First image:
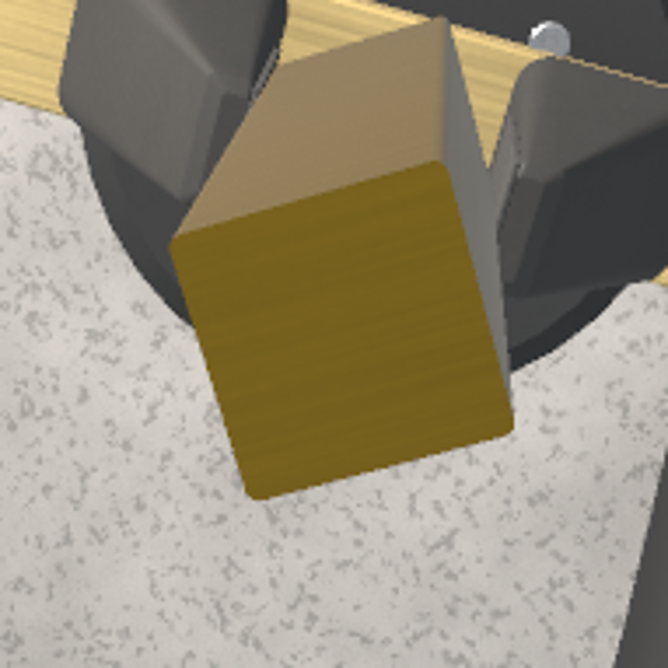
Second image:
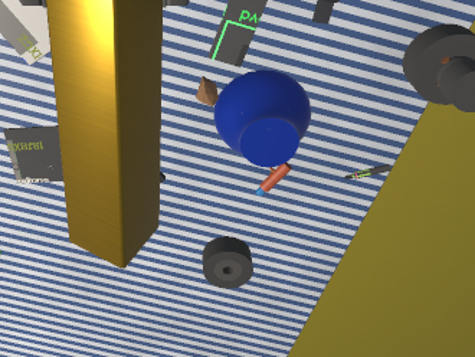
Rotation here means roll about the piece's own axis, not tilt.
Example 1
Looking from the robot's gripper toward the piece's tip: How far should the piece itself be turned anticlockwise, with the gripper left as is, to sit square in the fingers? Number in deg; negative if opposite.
31.6
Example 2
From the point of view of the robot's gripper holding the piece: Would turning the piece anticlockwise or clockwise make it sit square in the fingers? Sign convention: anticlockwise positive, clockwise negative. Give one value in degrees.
31.6
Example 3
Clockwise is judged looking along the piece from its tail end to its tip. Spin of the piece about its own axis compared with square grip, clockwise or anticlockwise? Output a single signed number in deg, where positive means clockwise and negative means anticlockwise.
31.6
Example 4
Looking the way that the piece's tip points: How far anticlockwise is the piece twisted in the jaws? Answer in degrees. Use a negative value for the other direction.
-31.6
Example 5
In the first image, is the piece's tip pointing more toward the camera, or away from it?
Toward
